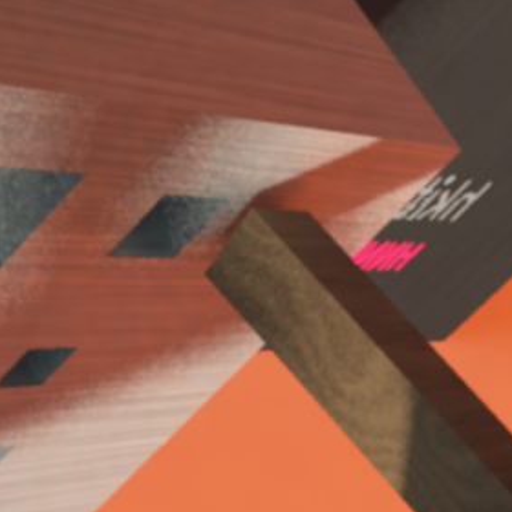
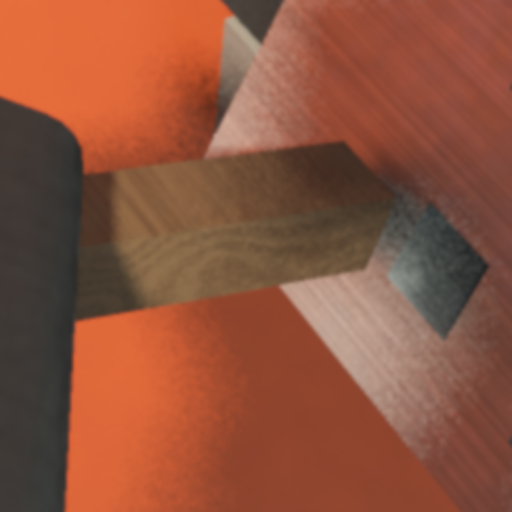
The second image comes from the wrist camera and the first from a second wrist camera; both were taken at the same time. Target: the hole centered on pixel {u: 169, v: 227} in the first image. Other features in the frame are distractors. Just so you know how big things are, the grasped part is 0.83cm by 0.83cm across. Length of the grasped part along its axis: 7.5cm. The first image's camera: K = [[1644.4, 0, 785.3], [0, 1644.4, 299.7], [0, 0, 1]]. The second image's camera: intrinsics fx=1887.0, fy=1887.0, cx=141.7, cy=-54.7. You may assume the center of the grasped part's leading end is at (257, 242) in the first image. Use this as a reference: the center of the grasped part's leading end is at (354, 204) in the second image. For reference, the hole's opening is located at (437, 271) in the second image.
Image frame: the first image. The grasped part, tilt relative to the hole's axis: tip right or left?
left
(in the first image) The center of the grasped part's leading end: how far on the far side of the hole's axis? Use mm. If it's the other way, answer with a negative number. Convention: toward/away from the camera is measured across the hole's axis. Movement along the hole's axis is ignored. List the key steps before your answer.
The first image: tip at (257, 242), hole at (169, 227)
The second image: tip at (354, 204), hole at (437, 271)
Let g be the gap along the axis, d the offset away from the first image's camera, and s the offset to the right in the first image
s ≈ 5.9 mm
In the first image it looks 5.3 mm out along the axis: 0.89 g + 0.45 d - 0.01 s = 5.3
In the second image it looks -6.2 mm across the axis (down is positive): -0.97 d + 0.25 s = -6.2
Solving: g = 2.0 mm, d = 7.9 mm
Answer: 7.9
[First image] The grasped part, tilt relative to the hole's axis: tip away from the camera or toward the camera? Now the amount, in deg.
4° away
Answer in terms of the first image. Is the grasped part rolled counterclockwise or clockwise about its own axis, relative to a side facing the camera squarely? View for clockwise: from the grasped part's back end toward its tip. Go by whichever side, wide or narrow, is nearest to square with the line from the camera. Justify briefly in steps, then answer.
Across its tip, its midline runs from (233, 274) to (281, 209)
Square to the camera, that would run from (222, 270) to (291, 214)
So it's rolled about 28° counterclockwise
Answer: counterclockwise
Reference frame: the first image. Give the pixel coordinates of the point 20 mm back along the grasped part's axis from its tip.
(386, 385)
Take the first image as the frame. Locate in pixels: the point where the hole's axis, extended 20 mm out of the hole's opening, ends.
(283, 400)
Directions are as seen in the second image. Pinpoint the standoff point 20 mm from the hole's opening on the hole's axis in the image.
(269, 278)
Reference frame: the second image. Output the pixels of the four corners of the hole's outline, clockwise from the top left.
(430, 201), (489, 265), (443, 341), (387, 275)
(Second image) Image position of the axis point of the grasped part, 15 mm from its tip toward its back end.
(222, 225)
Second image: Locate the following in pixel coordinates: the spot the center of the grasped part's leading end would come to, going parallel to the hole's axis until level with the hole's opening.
(369, 204)
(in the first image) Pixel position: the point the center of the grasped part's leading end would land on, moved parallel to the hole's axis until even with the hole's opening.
(246, 226)
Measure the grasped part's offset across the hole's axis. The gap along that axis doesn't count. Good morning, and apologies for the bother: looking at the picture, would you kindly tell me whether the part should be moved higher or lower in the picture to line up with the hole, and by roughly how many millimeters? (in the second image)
Lower, by 6.0 mm
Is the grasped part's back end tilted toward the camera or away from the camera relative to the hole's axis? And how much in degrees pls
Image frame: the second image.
6° away
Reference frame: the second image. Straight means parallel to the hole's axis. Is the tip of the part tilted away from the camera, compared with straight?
No
